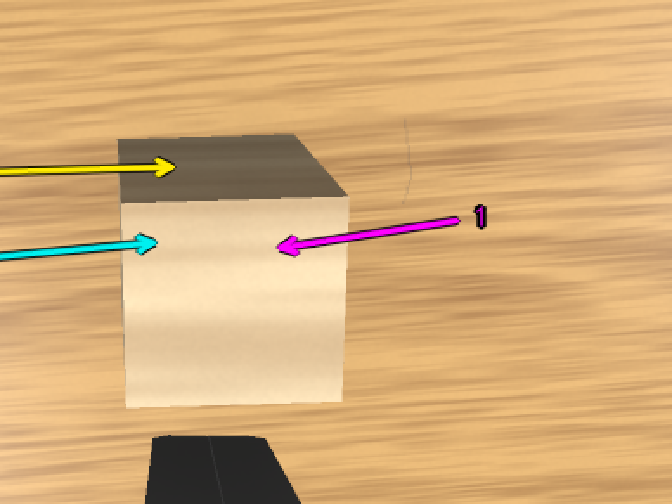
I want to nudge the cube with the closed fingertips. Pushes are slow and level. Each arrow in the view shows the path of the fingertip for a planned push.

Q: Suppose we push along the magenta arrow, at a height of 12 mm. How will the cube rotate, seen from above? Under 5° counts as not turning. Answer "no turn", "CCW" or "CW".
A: no turn

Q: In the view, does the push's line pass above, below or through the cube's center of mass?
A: Through it

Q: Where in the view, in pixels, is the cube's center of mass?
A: (218, 257)
